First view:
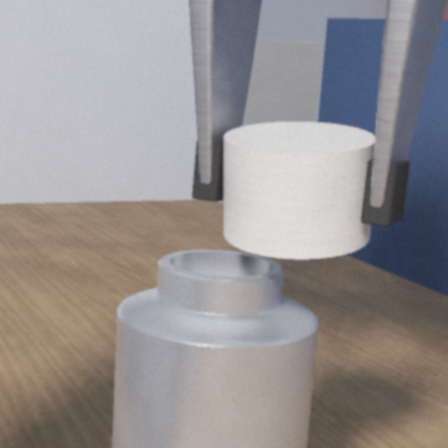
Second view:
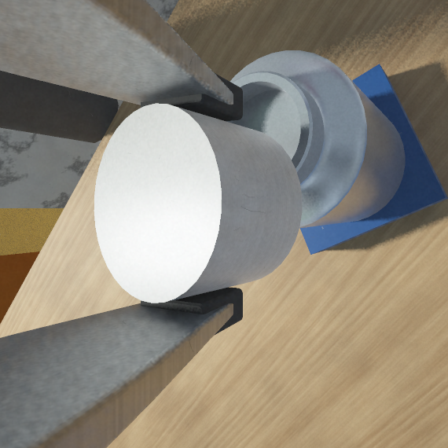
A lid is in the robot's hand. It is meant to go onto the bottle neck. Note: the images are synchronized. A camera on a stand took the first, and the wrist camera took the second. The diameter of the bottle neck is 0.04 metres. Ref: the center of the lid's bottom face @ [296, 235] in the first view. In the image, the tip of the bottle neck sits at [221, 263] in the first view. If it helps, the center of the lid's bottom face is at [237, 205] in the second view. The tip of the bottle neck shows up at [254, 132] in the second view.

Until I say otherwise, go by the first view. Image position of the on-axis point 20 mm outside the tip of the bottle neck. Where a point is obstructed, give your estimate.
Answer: [225, 201]
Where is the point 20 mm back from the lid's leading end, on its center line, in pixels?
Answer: [298, 171]
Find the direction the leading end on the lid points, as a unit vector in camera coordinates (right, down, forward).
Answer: [0.01, 0.93, 0.36]
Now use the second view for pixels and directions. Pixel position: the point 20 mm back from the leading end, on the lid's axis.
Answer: [184, 203]
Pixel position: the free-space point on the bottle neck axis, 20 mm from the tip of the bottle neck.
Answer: [217, 119]
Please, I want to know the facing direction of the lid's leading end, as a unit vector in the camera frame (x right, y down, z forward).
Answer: [0.56, 0.02, 0.83]
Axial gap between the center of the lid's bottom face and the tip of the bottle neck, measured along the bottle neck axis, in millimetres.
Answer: 12.4 mm
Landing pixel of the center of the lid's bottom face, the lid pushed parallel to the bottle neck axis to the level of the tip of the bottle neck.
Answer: [258, 205]
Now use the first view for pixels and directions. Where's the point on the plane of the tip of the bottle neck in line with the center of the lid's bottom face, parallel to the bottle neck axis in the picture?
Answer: [292, 274]
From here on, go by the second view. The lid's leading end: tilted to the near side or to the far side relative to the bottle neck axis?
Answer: near side
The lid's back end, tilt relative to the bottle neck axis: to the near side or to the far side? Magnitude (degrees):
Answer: 7.5° to the far side
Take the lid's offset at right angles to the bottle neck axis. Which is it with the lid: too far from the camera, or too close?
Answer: Too close to the camera, 6.2 mm.
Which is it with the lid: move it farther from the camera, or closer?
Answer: Move it farther from the camera, 6.2 mm.
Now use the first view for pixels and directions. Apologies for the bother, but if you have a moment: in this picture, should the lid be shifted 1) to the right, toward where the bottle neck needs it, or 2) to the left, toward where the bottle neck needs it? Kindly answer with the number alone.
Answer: 2
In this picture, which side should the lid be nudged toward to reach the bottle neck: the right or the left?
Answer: It should be nudged toward the left.
